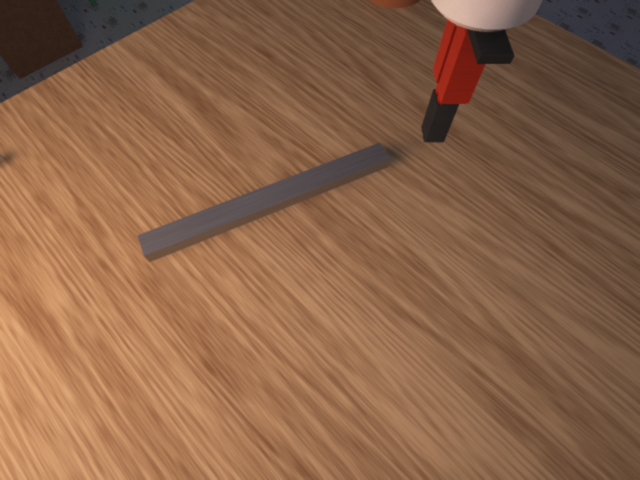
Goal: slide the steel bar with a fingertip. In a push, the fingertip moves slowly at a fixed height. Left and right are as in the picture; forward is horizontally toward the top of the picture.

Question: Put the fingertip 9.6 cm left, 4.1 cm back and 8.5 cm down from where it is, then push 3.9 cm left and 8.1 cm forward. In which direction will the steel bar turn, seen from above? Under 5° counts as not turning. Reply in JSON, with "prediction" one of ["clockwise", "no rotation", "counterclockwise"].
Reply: {"prediction": "counterclockwise"}
